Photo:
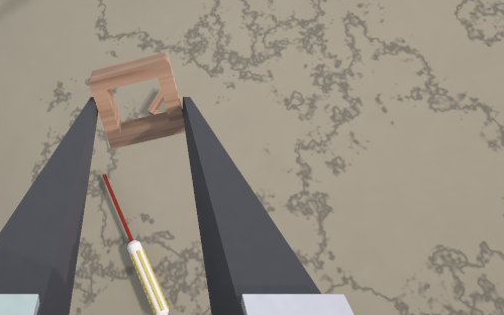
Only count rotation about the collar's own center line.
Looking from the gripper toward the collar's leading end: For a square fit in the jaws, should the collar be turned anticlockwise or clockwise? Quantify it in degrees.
Clockwise, 14.7°
